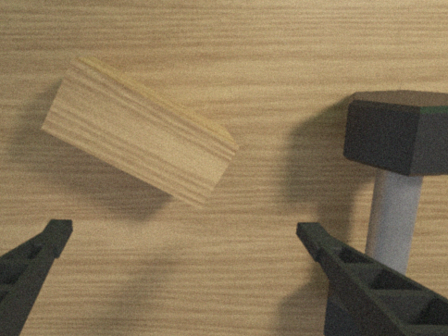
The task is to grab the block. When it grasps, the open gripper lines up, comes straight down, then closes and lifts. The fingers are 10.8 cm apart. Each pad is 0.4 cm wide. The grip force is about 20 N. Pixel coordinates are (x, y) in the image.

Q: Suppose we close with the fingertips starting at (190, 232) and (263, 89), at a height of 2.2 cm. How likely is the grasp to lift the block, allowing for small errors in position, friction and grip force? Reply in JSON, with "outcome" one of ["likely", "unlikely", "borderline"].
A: {"outcome": "unlikely"}
